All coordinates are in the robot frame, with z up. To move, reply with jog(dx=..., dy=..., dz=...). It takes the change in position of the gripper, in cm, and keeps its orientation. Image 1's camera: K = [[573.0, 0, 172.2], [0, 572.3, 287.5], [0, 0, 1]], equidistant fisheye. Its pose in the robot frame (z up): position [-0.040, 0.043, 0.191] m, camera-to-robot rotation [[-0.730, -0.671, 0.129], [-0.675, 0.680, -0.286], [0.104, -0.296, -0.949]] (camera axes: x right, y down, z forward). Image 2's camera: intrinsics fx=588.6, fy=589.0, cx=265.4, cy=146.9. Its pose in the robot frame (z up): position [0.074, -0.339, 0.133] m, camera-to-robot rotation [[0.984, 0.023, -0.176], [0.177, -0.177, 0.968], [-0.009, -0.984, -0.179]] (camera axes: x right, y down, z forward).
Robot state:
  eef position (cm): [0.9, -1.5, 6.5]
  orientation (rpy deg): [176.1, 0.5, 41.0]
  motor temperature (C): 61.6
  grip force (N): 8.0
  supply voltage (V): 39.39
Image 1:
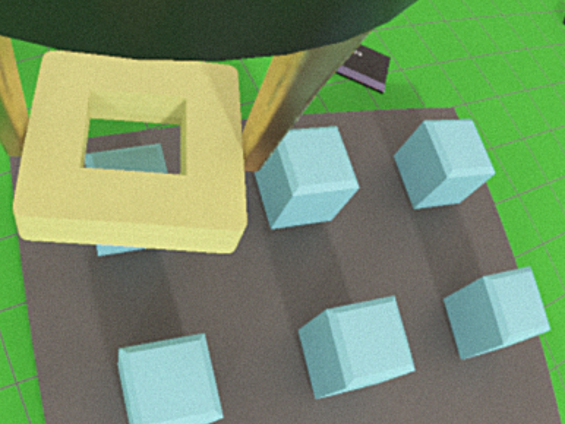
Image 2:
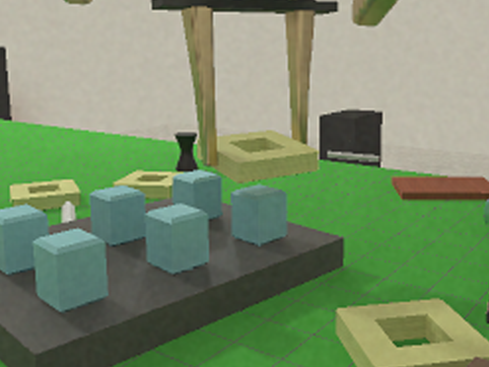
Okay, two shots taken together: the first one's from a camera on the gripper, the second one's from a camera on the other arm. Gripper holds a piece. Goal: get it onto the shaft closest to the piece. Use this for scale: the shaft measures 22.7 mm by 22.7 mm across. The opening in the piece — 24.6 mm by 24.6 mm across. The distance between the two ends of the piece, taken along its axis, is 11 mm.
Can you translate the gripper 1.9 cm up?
jog(dx=0.0, dy=0.0, dz=1.9)
